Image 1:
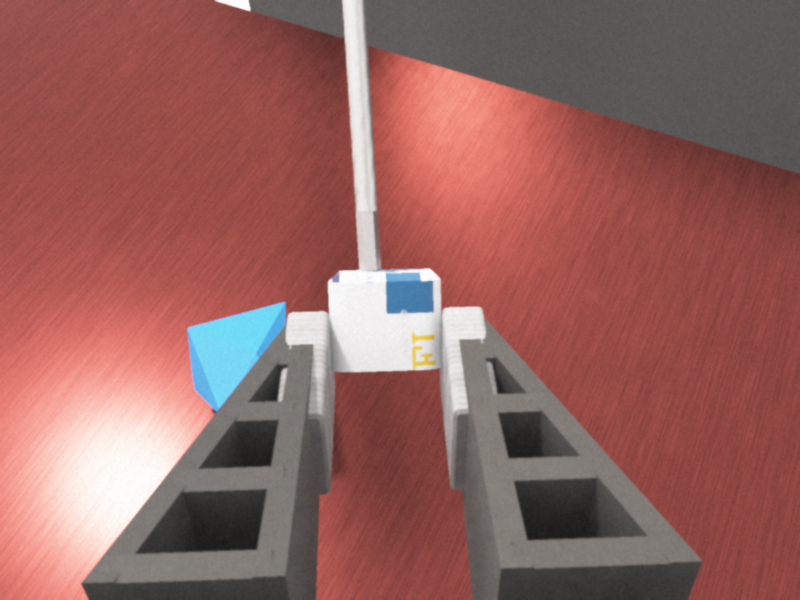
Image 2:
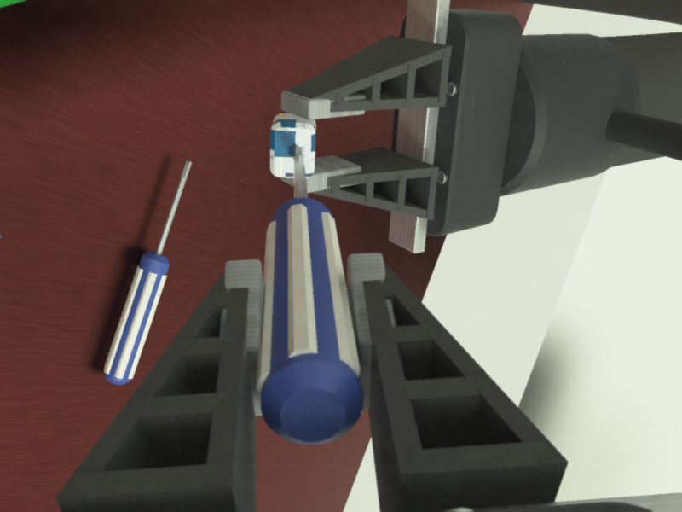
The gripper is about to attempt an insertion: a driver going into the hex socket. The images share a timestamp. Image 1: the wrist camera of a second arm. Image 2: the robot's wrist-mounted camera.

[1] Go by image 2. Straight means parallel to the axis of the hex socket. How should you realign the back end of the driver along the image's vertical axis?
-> Tilt it up
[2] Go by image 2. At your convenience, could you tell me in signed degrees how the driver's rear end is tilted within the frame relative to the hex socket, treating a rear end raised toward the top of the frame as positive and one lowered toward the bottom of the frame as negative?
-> -1.7°
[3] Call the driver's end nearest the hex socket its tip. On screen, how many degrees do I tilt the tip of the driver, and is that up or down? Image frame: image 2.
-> 1.7°, down
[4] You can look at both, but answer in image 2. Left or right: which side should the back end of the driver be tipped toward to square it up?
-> Left
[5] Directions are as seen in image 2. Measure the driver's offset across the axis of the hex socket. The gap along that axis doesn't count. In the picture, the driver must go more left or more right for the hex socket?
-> More left
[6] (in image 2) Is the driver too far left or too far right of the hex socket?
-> right
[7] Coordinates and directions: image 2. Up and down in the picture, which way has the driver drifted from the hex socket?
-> Down
